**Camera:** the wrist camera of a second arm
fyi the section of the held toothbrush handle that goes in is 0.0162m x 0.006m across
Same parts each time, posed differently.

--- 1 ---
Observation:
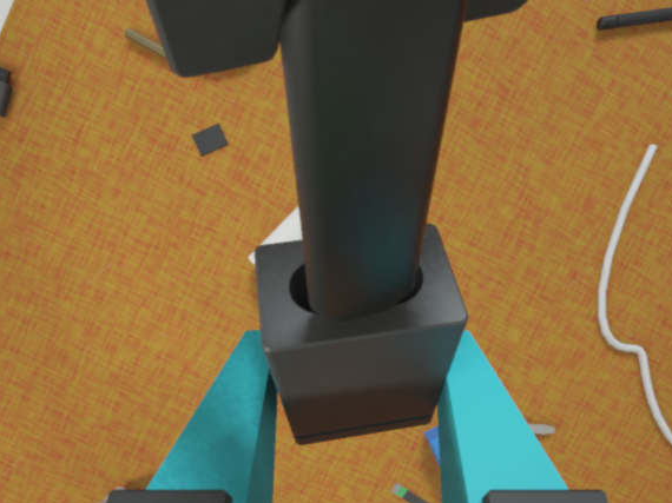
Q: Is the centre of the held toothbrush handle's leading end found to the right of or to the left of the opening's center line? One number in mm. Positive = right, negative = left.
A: 1

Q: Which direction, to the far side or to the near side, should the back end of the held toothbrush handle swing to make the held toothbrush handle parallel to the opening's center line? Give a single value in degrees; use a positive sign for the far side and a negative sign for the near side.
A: -2

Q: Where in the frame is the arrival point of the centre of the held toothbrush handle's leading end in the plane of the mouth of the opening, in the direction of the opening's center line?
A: [362, 308]

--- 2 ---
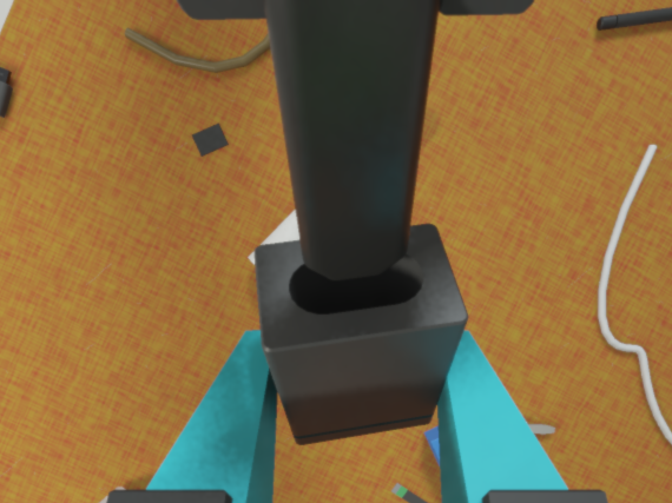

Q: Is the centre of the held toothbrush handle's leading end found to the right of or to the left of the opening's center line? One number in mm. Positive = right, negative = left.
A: 0

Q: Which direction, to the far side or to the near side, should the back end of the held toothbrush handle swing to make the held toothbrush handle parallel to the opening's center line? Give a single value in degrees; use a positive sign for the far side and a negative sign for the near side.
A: 0

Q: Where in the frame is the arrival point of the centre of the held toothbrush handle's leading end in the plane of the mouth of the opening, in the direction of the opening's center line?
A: [355, 272]

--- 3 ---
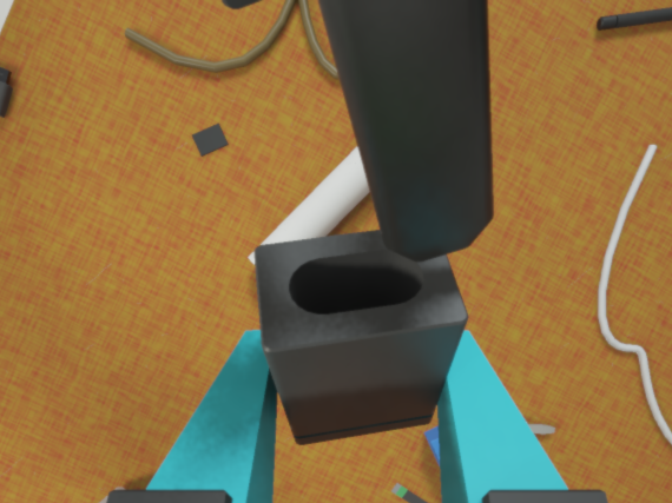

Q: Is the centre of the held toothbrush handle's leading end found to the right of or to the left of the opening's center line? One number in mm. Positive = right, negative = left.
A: 12

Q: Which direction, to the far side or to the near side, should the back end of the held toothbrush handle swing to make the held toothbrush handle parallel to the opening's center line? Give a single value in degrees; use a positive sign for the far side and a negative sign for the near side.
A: -5

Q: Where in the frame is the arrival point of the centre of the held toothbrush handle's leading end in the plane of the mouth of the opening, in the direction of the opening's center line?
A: [435, 272]

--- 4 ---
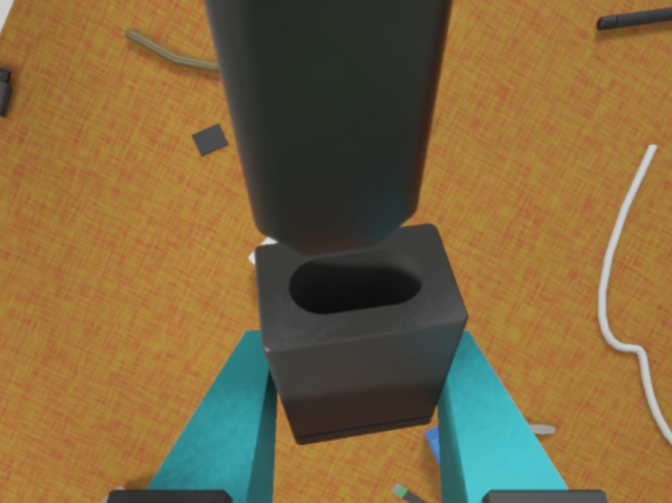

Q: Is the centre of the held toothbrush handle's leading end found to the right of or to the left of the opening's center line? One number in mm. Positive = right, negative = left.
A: -2

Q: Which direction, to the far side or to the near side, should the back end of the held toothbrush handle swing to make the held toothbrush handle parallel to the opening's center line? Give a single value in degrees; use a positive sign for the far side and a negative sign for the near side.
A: 0

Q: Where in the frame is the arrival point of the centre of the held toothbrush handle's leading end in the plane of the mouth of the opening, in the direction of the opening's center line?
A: [343, 348]

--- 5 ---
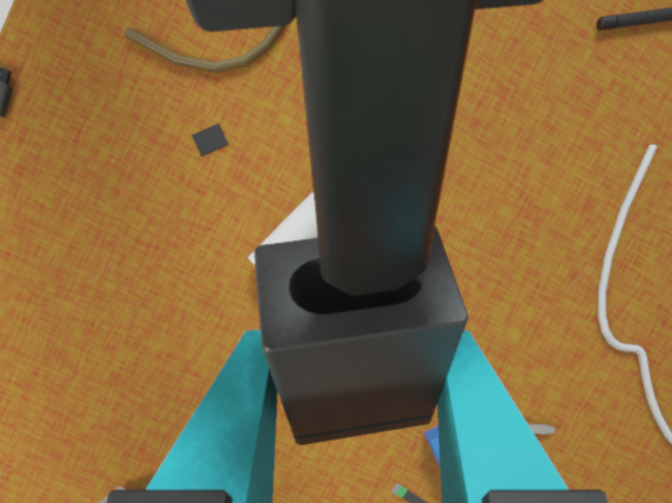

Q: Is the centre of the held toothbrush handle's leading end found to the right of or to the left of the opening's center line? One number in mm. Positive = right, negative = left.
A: 3

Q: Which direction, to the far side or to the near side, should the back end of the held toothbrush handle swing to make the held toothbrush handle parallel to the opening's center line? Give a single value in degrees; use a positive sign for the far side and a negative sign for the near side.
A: -2

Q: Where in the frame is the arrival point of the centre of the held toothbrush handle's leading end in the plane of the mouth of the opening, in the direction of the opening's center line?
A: [373, 287]
